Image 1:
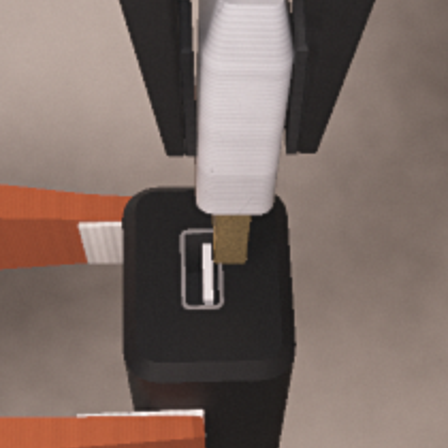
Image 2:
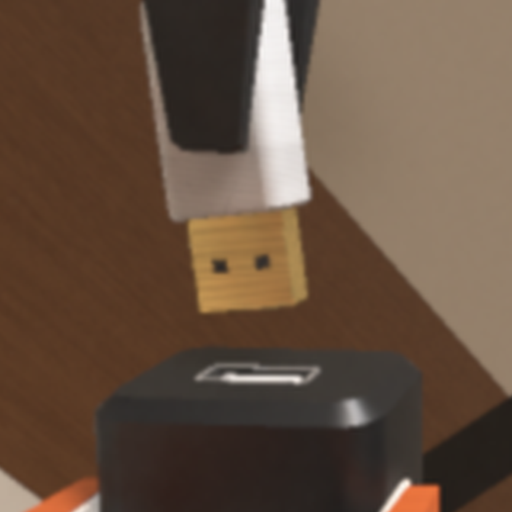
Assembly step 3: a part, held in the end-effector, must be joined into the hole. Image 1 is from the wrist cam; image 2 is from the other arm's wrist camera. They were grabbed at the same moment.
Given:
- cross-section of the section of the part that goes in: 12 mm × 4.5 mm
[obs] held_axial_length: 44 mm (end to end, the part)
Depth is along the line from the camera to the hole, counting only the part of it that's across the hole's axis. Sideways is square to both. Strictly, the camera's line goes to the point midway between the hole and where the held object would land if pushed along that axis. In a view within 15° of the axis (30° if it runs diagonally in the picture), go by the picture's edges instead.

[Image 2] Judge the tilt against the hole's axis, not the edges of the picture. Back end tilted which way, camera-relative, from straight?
Away from the camera.
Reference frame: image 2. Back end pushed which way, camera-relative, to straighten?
Toward the camera.
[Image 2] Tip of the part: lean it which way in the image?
Left
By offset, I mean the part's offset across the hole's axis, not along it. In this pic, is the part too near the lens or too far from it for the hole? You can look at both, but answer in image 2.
Too far
